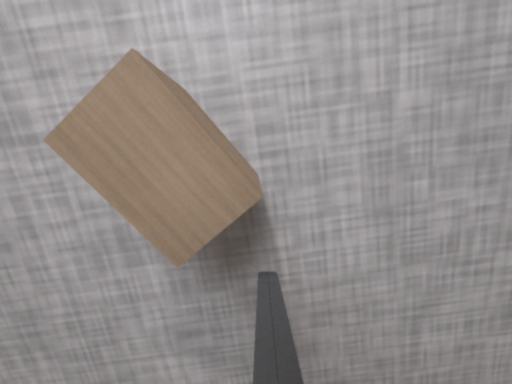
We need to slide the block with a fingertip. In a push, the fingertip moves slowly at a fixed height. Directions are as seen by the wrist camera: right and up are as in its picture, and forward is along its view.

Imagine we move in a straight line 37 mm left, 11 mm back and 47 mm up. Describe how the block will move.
It slides along with almost no turn.

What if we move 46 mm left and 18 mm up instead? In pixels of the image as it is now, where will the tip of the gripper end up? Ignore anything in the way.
(191, 244)
